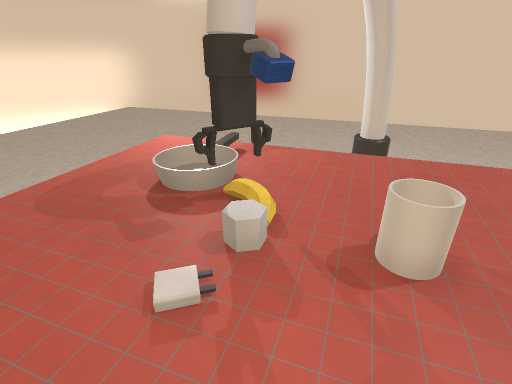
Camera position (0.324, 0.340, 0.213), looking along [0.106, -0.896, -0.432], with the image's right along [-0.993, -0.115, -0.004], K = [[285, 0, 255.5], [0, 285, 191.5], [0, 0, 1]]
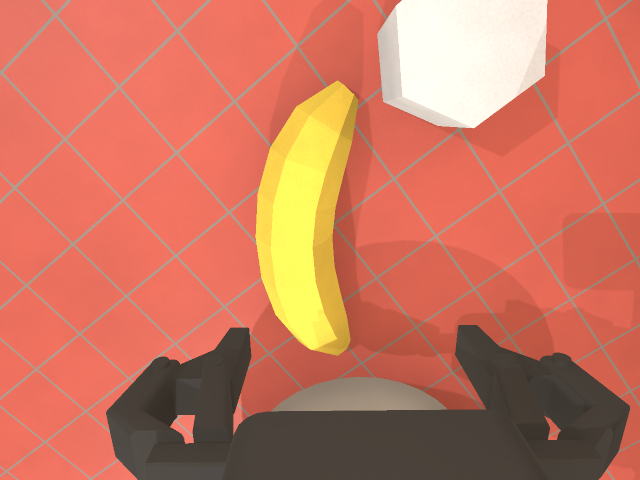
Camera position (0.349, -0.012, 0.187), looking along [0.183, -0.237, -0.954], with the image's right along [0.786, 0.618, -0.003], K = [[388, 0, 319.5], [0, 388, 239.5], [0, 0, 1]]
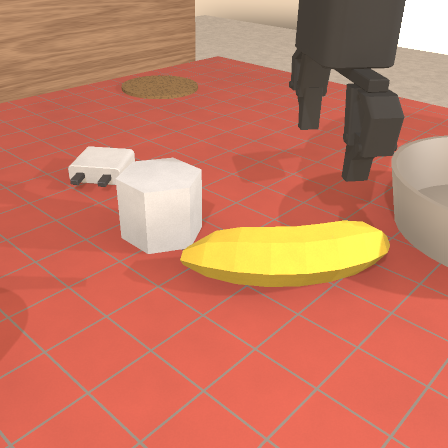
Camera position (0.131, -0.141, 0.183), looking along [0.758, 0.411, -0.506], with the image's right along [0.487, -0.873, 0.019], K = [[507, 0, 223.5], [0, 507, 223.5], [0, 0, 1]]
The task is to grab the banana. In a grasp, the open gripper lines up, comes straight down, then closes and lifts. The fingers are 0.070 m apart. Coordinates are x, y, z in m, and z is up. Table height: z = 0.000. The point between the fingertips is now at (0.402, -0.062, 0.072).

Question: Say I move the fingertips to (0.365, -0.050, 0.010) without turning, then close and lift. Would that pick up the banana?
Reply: Yes.
